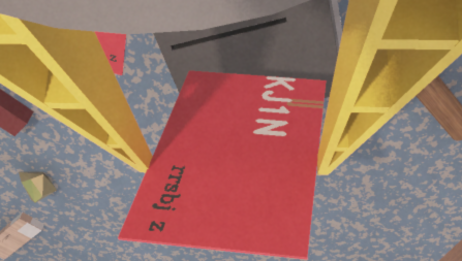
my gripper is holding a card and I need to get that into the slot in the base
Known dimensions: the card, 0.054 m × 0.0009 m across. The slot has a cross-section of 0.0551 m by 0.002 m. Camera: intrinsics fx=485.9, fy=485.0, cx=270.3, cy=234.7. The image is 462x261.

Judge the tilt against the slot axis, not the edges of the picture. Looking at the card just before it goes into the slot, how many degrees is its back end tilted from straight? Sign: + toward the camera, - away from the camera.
-6.7°
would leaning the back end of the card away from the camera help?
no
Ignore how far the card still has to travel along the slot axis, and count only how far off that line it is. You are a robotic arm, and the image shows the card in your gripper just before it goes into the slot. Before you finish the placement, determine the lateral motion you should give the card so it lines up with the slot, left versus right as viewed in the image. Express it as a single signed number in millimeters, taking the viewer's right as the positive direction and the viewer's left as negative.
-16 mm
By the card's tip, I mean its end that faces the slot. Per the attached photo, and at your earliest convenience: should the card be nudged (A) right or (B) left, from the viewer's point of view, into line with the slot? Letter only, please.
B
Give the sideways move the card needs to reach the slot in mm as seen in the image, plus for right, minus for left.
-16 mm
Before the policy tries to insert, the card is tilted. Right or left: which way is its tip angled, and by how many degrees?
Right, 2.5 degrees
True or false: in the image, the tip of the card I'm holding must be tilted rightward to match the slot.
False
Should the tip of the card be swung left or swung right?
It should be swung left.
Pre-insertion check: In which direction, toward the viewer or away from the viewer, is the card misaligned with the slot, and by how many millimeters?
Toward the viewer, 5 mm
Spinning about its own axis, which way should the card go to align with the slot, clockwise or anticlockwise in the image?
It should go anticlockwise.
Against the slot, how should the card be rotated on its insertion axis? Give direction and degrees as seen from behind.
Anticlockwise 15.3°
